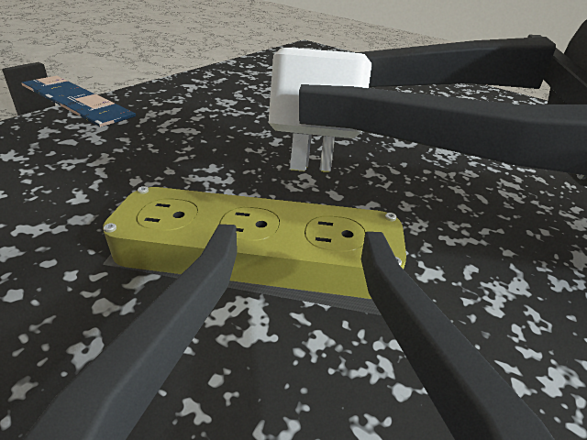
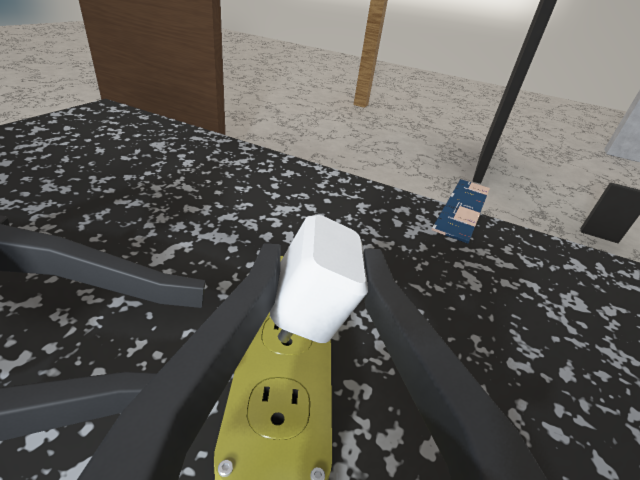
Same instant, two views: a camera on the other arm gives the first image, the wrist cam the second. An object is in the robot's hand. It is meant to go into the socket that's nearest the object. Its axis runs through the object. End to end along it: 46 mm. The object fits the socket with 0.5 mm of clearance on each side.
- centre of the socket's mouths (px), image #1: (335, 232)
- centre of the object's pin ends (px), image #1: (311, 169)
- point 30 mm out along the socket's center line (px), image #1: (341, 177)
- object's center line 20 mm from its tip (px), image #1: (316, 121)
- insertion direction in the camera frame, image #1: [-0.03, 0.80, 0.59]
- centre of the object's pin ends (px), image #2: (284, 327)
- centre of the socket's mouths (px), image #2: (279, 405)
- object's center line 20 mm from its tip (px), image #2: (305, 295)
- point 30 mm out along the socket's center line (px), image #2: (283, 358)
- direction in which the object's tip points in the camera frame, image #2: [-0.46, 0.74, 0.49]
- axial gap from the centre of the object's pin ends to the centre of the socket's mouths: 33.2 mm
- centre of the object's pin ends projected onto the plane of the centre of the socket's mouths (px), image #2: (279, 379)
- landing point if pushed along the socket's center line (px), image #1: (307, 231)
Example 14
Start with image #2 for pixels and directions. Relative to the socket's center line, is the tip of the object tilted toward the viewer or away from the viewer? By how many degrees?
away, 1 degree
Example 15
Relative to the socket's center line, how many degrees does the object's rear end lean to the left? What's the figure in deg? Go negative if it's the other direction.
-21
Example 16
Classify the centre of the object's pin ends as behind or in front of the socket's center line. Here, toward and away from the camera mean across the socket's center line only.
behind
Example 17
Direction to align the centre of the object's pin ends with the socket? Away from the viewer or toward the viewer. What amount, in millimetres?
toward, 13.2 mm
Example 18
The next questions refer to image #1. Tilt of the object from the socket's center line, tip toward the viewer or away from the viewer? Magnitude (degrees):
toward, 21 degrees
